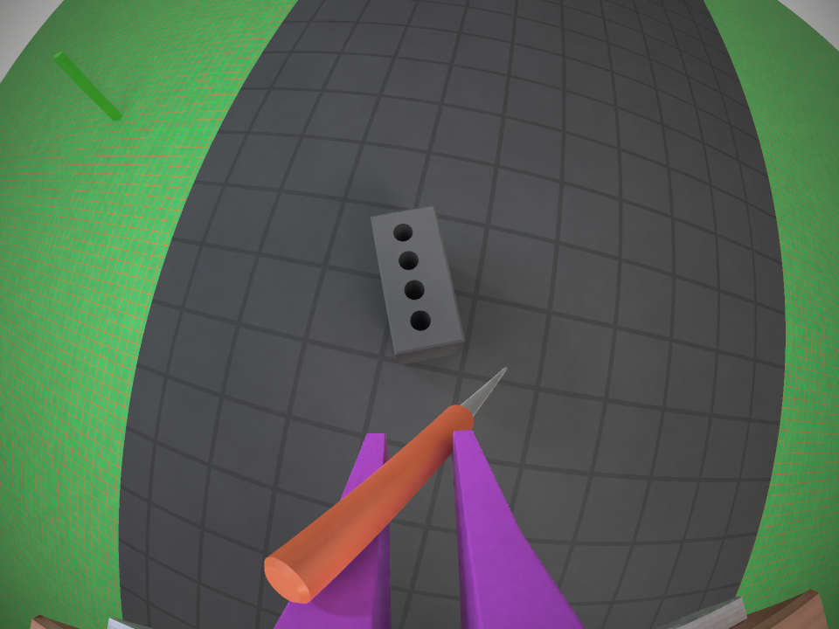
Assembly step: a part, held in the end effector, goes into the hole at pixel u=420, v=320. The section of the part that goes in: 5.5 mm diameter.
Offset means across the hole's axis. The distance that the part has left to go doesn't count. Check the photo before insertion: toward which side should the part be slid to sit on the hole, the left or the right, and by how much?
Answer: The left, 32.8 mm
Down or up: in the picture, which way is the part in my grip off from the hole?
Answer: down
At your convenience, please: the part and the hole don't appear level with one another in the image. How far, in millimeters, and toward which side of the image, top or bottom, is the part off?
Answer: Toward the bottom, 21.0 mm
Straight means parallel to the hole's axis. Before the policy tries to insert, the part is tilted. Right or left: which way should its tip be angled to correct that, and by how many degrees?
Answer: Left, 26.7 degrees
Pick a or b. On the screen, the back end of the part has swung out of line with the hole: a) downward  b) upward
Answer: a
